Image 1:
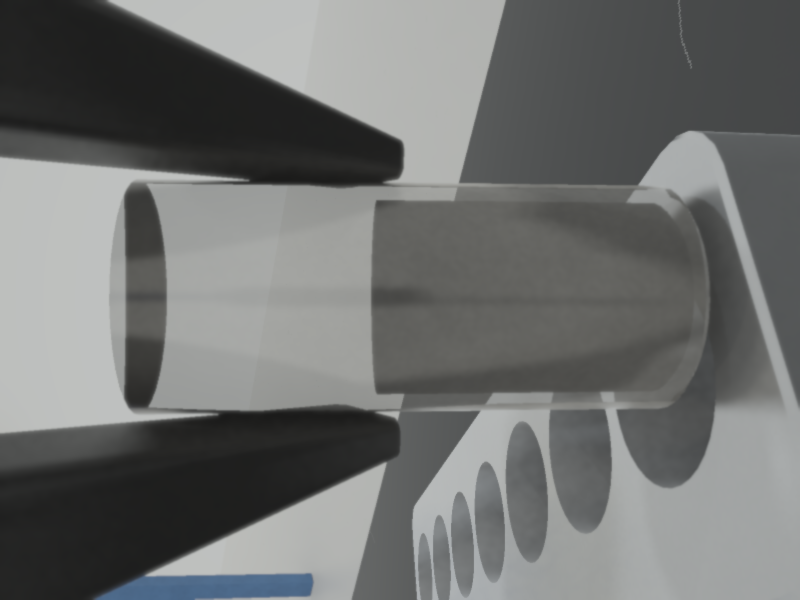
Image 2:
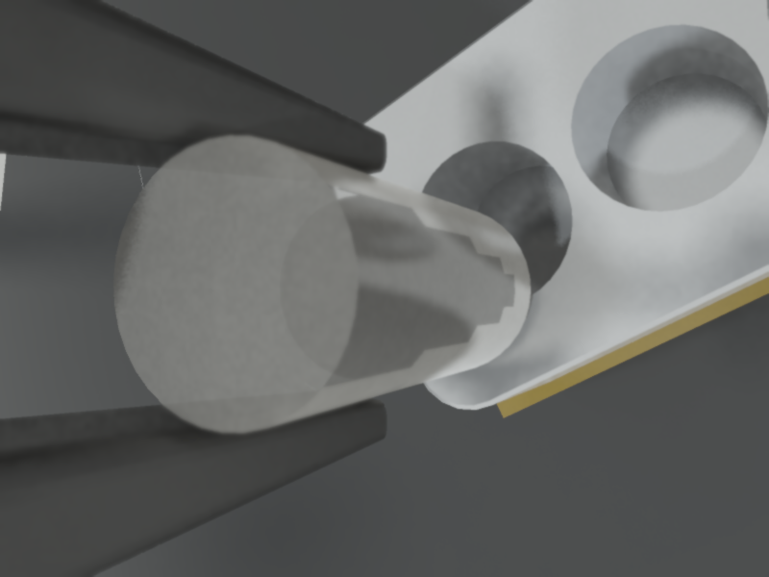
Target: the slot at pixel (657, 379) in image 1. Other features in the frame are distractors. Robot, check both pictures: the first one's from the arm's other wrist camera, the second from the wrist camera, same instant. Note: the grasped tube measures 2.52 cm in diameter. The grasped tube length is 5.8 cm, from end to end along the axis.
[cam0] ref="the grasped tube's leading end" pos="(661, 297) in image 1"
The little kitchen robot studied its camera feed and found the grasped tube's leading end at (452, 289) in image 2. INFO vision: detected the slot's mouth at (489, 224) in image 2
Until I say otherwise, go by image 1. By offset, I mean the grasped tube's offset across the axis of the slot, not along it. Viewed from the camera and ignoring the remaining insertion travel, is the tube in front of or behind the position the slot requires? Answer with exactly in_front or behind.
in_front
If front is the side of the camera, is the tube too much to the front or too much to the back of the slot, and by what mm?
Too much to the front, 6.0 mm.
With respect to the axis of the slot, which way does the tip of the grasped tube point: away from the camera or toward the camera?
toward
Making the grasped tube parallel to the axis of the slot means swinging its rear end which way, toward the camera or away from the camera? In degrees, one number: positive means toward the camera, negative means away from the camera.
3
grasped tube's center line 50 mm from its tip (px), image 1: (217, 296)
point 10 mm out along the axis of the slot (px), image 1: (578, 380)
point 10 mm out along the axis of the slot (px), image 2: (465, 219)
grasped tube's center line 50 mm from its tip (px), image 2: (276, 285)
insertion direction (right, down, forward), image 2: [0.47, 0.01, 0.88]
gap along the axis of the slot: 2.3 mm
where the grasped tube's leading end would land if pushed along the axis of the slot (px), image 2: (457, 289)
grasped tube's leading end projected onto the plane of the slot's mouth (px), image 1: (680, 297)
